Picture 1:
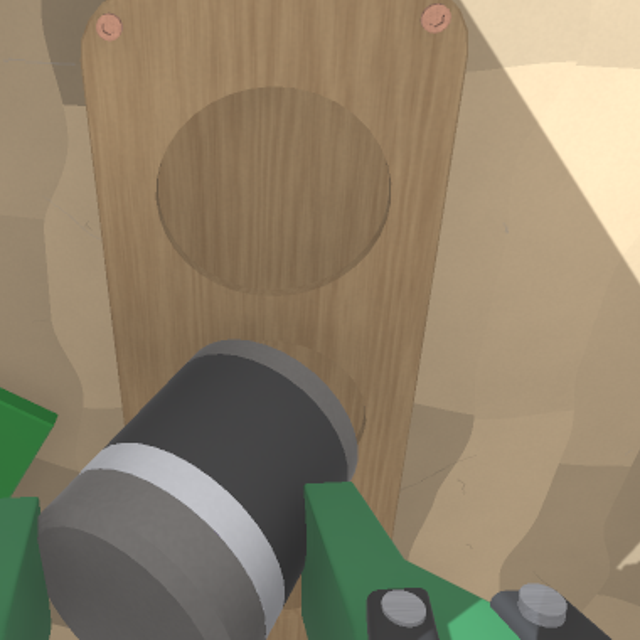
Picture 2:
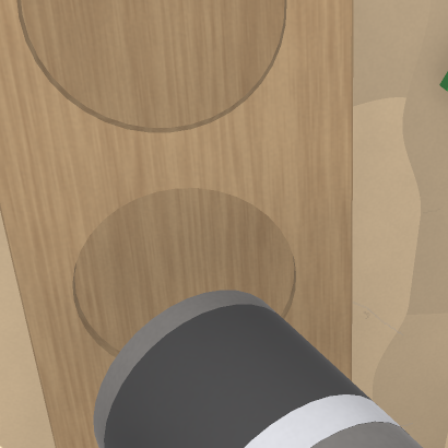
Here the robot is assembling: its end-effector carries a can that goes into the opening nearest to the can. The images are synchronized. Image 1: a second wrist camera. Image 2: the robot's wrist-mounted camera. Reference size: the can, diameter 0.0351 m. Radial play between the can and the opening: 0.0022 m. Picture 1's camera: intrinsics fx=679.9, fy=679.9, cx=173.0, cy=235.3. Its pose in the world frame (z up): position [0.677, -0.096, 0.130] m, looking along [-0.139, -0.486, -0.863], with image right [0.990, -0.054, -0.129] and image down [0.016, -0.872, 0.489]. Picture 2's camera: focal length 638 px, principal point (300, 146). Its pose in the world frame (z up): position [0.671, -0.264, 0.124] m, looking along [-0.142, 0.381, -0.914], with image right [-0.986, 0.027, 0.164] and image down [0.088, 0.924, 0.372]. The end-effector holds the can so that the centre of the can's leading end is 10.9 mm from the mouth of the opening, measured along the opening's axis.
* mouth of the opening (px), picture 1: (266, 416)
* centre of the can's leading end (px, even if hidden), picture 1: (269, 415)
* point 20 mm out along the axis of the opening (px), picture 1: (265, 496)
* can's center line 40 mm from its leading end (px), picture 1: (142, 587)
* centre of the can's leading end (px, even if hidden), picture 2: (191, 377)
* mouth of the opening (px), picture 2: (187, 287)
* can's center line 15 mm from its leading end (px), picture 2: (235, 434)
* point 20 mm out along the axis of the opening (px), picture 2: (188, 363)
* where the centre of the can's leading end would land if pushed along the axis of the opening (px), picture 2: (191, 336)
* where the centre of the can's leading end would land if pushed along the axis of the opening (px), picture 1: (269, 376)
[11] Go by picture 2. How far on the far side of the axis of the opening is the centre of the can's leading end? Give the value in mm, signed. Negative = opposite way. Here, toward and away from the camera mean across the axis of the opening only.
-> 11
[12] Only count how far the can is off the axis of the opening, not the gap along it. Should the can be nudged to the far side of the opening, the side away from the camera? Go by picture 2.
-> No
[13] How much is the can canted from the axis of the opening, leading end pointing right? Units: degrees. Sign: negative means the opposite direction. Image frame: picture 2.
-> -26
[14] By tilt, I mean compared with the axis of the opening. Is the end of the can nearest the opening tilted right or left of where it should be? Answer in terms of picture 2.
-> left
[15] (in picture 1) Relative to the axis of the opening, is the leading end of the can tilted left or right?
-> right
